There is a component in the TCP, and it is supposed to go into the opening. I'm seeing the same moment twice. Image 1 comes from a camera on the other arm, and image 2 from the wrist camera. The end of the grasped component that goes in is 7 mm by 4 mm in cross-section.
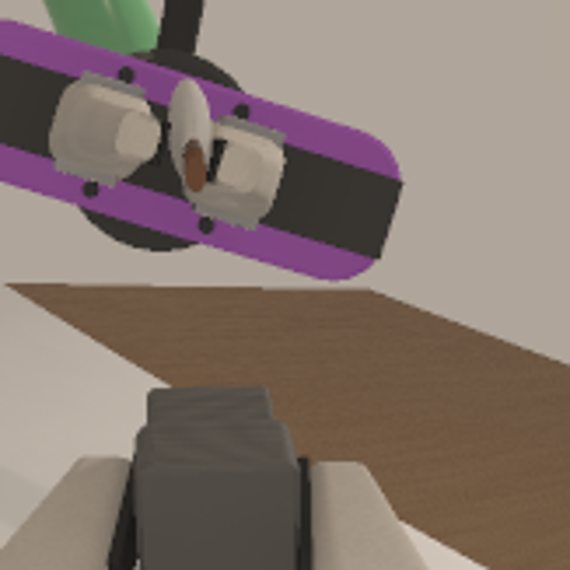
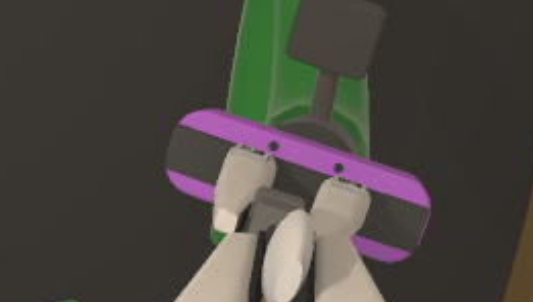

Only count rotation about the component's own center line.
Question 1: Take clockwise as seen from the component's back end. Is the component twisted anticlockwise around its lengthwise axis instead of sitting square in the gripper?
No

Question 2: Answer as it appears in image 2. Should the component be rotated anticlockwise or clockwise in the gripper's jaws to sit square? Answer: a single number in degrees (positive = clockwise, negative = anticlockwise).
-20

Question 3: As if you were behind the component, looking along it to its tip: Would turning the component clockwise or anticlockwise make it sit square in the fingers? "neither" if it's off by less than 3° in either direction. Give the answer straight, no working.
Anticlockwise
